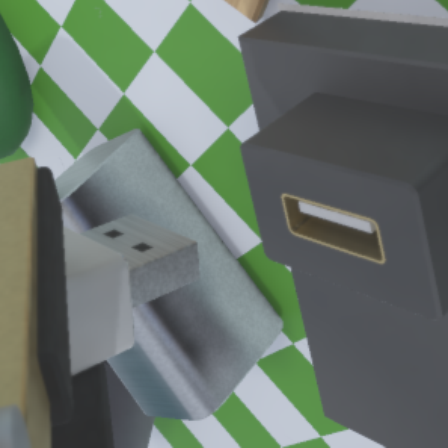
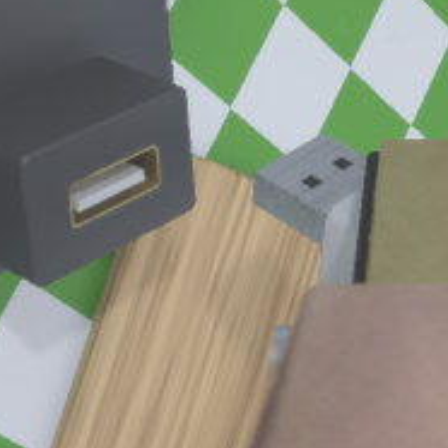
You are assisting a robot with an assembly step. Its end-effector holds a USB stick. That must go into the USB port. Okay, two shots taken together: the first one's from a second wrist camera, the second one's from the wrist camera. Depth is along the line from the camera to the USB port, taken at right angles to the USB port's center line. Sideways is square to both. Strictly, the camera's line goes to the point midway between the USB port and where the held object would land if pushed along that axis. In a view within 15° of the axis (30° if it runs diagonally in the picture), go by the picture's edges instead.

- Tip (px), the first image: x=165, y=244
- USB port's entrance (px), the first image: x=331, y=227
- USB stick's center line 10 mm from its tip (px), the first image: x=100, y=270
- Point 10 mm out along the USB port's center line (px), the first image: x=278, y=272
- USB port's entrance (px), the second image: x=115, y=185
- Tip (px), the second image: x=287, y=166
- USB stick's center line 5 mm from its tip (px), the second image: x=320, y=186
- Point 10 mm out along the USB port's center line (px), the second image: x=174, y=212
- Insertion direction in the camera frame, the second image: [-0.72, -0.20, 0.66]
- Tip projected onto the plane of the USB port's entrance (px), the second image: x=213, y=137
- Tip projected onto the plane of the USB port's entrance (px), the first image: x=230, y=196

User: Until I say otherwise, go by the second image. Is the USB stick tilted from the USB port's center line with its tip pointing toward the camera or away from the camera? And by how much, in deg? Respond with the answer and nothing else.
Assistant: Toward, 9.4 degrees

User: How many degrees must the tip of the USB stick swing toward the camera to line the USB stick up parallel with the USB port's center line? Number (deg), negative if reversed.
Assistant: -9.4

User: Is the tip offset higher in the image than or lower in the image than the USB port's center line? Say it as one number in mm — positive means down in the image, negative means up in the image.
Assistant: -9.6

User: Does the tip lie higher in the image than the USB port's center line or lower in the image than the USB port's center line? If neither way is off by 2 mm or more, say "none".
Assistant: Higher

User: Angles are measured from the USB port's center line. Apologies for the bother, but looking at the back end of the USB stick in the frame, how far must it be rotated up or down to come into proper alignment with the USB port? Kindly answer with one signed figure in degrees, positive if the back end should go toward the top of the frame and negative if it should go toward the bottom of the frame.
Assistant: +7.0°

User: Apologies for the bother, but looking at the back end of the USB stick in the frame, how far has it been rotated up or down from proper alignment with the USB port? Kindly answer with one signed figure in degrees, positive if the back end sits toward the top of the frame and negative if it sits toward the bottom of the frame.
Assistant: -7.0°

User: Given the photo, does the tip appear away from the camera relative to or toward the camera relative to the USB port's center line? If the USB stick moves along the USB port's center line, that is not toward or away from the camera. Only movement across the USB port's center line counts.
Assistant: Away

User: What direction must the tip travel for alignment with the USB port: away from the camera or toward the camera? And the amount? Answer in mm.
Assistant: Toward, 11.8 mm

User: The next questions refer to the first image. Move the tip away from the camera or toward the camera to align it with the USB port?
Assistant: Toward

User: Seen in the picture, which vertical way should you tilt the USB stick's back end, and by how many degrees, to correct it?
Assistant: Down, 10.5°

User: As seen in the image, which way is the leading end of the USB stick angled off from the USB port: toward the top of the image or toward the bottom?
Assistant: bottom
